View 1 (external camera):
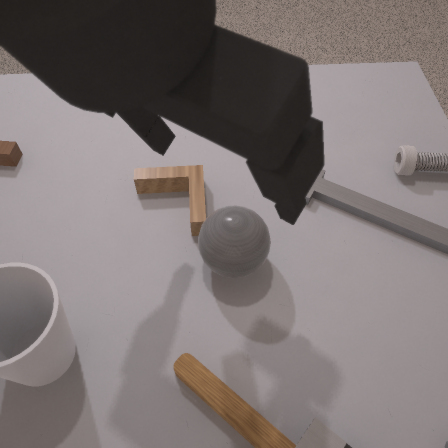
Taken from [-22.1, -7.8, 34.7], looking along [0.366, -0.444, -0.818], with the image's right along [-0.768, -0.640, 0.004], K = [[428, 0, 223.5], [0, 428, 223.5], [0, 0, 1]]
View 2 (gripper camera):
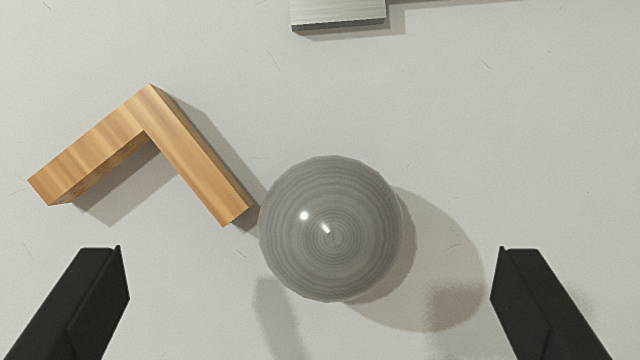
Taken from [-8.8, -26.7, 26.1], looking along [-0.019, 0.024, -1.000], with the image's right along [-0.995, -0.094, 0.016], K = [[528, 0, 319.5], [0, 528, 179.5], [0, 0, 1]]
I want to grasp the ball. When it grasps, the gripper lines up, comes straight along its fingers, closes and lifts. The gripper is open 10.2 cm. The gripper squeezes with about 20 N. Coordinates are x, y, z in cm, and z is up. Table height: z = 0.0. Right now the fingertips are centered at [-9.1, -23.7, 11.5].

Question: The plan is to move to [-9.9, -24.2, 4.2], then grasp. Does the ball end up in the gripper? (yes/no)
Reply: yes

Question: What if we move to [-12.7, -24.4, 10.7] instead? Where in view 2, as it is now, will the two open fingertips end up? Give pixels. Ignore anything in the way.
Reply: [261, 254] and [607, 255]

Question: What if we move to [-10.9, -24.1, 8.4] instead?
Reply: [214, 247] and [517, 248]
